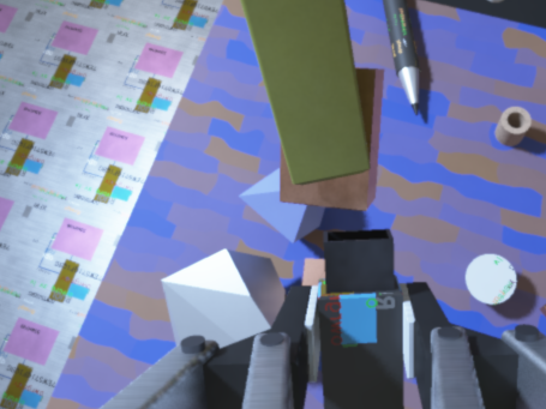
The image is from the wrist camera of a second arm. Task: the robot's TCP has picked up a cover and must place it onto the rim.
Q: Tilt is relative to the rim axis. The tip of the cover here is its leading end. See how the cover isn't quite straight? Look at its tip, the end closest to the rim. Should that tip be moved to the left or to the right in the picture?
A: Right

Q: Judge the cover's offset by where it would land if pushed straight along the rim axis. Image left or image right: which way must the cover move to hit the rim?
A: Image right

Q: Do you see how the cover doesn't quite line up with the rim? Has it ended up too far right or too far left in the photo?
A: It's ended up too far left.

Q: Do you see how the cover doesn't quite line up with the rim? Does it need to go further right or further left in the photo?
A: It needs to go further right.
